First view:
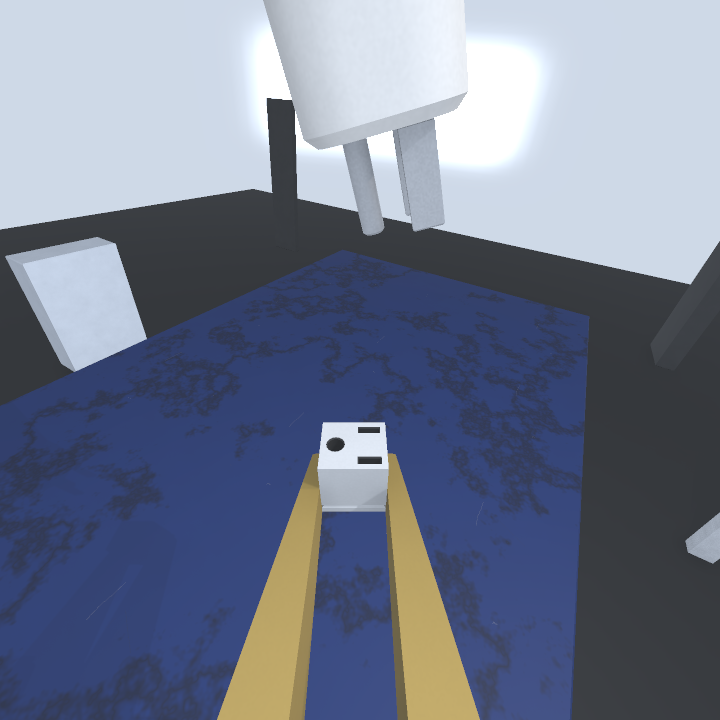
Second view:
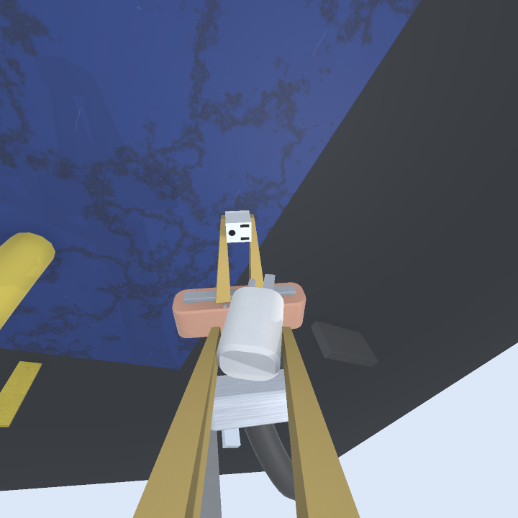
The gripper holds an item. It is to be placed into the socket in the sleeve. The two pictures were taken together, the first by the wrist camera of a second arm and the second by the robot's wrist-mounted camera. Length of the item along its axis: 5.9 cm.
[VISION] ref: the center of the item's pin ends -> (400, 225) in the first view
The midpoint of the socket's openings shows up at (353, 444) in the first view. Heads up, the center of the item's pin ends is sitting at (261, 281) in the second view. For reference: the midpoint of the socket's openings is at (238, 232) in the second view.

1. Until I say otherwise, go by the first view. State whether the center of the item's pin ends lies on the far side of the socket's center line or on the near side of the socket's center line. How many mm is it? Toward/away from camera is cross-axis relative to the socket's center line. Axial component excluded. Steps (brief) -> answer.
The first view: tip at (400, 225), socket at (353, 444)
The second view: tip at (261, 281), socket at (238, 232)
Let g be the gap along the axis, d the offset away from the first view's camera, and s the offset to the right in the first view
s ≈ 10.8 mm
In the first view it looks 46.1 mm out along the axis: 0.65 g + 0.76 d - 0.05 s = 46.1
In the second view it looks 32.7 mm out along the axis: 0.51 g - 0.86 d + 0.1 s = 32.7
Solving: g = 67.8 mm, d = 3.4 mm
Answer: 3.4 mm to the far side

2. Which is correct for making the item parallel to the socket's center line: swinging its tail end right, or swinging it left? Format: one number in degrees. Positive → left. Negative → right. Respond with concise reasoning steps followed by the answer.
Tip at (400, 225)
30 mm back along its center line: (369, 46)
If it were straight, that would be at (412, 39)
The difference has a component of 42.9 px left
At about 5.96 px/mm, that's 42.9 / 5.96 = 7.2 mm
Its tail end leans asin(7.2 / 30) = 14° that way, so its tip points right
Answer: -14

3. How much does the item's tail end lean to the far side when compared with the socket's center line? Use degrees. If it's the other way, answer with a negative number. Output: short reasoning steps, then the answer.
If it were straight, the item would be seen about 75° from end-on
It's seen about 74° from end-on
Its tail end leans 75 - 74 = 1° to the near side, so its tip points to the far side
Answer: -1

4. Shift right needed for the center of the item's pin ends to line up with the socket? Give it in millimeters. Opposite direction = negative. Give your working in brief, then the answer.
Tip at (400, 225), socket at (353, 444)
Gap along the axis ≈ 68.0 mm
Pushed straight in, it lands at (386, 437)
Its miss has a component of 32.8 px right
Scale that way ≈ 3.04 px/mm
Offset = 32.8 / 3.04 = 10.8 mm
Answer: -10.8

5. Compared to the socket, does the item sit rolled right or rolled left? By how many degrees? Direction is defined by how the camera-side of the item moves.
0°
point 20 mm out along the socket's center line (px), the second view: (240, 245)
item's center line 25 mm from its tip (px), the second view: (256, 311)
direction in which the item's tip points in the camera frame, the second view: [0.12, -0.59, 0.80]
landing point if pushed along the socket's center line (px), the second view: (251, 229)
